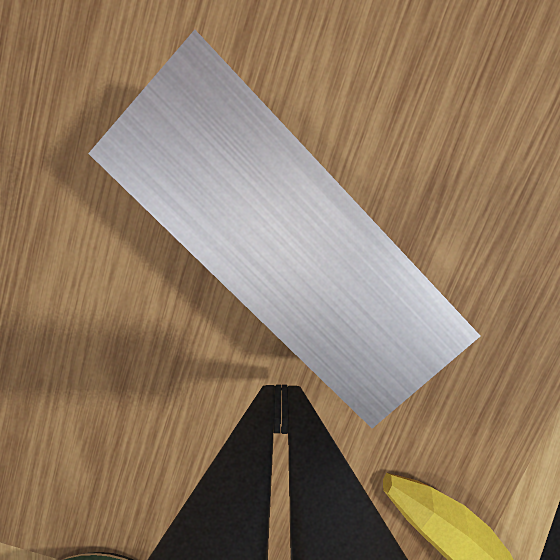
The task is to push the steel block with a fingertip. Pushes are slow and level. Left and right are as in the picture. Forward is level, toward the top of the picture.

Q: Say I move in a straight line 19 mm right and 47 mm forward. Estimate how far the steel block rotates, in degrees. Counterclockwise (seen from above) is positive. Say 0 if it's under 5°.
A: 27
